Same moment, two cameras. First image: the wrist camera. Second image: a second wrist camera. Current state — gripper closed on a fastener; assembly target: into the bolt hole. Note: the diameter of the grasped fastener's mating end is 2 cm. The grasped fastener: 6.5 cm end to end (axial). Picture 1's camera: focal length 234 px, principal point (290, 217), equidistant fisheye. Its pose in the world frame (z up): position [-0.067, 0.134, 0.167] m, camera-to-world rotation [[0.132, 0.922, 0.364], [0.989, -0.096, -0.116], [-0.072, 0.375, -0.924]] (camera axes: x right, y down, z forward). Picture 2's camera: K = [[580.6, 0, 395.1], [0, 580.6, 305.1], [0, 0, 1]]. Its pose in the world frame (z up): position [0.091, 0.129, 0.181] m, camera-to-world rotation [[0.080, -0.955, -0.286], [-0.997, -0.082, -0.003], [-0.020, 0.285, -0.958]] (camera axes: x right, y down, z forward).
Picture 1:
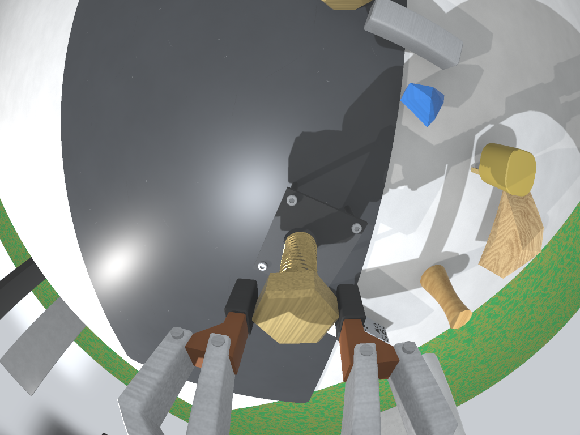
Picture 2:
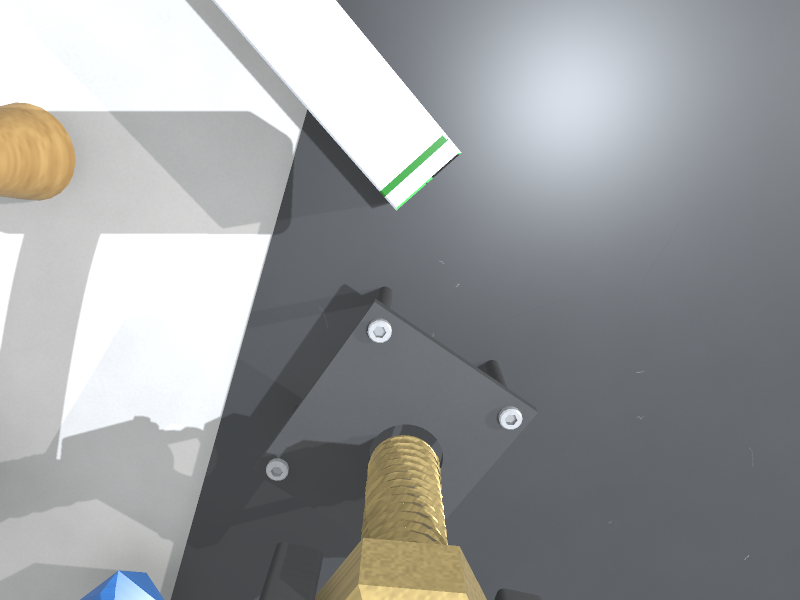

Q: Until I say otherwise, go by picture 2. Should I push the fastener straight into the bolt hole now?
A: Yes. It's lined up and straight, so push it straight in.
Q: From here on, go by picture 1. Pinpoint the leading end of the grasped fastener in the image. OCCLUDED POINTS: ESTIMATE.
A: (300, 245)
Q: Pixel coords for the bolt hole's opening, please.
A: (300, 242)
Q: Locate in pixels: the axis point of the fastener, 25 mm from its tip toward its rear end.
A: (298, 267)
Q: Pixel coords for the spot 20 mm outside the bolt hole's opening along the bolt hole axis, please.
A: (298, 259)
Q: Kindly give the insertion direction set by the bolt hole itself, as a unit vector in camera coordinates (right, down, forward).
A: [0.07, -0.37, 0.92]
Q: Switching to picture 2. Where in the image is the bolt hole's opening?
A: (405, 457)
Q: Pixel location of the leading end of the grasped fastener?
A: (404, 465)
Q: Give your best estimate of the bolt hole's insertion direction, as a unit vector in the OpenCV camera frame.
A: [0.02, -0.28, 0.96]
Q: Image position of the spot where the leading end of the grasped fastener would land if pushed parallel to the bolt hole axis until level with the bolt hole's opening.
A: (404, 458)
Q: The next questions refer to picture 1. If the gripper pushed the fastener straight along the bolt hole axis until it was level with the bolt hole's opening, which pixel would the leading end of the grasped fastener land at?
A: (300, 242)
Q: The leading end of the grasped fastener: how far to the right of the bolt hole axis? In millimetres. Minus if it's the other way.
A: 0
